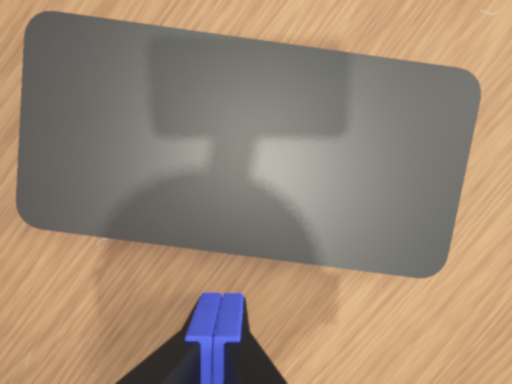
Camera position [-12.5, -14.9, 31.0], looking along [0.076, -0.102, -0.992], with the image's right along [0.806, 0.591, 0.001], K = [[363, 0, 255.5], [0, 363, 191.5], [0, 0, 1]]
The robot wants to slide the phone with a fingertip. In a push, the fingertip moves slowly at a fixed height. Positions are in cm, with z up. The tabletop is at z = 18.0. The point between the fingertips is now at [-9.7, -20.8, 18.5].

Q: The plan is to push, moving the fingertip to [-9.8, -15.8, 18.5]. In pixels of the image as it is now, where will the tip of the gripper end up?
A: [302, 212]

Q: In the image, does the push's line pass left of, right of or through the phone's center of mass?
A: Right of it

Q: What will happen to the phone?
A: It slides, and turns counterclockwise by about 20° (seen from above).
